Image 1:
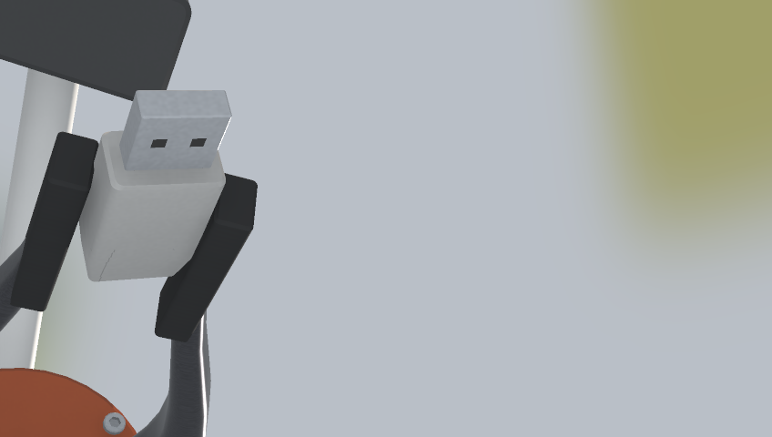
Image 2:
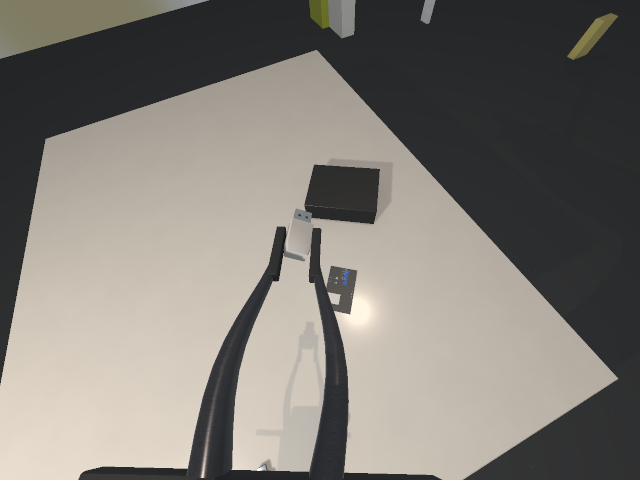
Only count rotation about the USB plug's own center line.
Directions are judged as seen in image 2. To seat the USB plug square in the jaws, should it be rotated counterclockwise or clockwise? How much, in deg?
18 degrees counterclockwise
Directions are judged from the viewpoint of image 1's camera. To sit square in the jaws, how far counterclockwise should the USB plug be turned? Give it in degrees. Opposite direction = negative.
-18
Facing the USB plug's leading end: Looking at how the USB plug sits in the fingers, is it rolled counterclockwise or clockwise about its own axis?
counterclockwise
